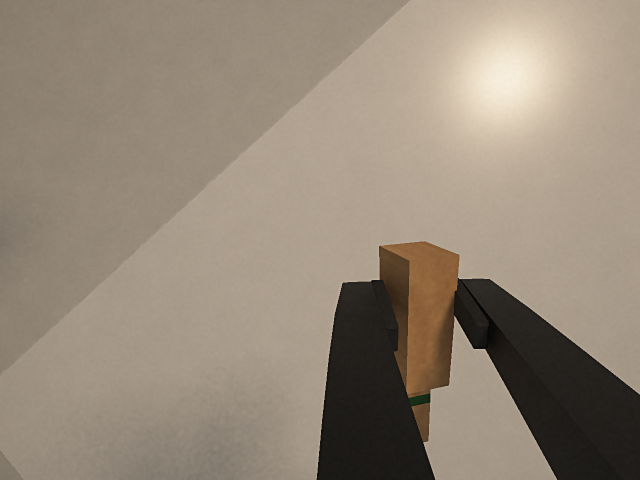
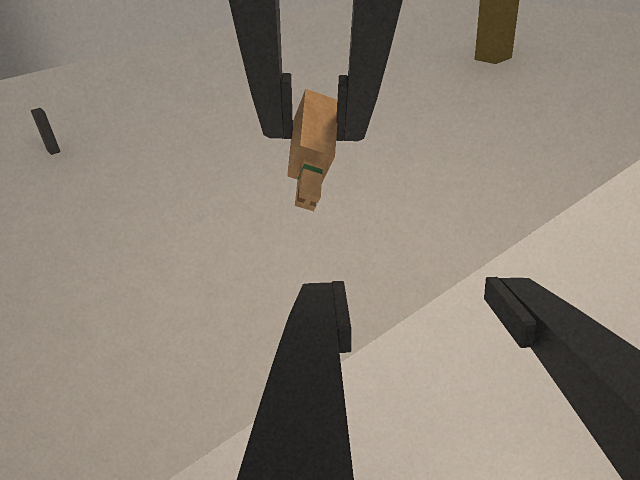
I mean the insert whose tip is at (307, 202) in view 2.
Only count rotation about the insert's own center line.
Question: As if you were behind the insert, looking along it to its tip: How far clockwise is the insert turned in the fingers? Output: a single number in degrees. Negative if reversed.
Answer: -19
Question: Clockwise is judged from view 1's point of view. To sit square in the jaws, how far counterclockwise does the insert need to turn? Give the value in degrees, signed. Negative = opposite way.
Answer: -19
